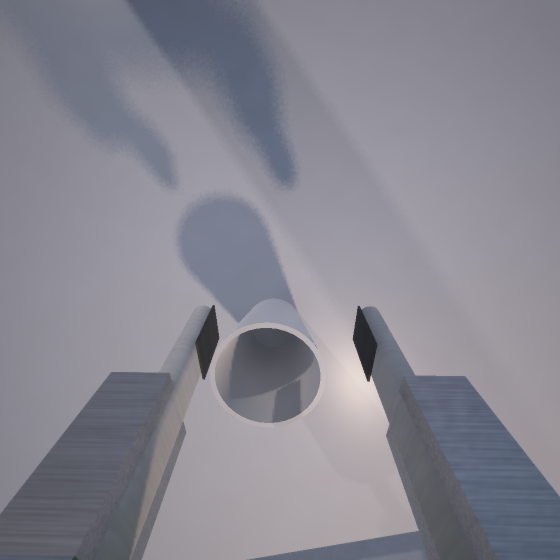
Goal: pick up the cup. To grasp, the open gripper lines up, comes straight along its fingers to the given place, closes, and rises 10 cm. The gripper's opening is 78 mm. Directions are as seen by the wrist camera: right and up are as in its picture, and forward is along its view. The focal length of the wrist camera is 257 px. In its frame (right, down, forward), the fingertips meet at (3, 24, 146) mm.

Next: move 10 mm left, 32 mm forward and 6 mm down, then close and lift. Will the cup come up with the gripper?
Yes.

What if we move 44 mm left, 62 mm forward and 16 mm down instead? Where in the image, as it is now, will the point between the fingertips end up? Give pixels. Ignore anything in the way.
(229, 329)

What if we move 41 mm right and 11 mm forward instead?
(351, 319)

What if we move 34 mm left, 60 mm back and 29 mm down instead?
(188, 440)

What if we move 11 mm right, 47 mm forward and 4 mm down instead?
(299, 317)
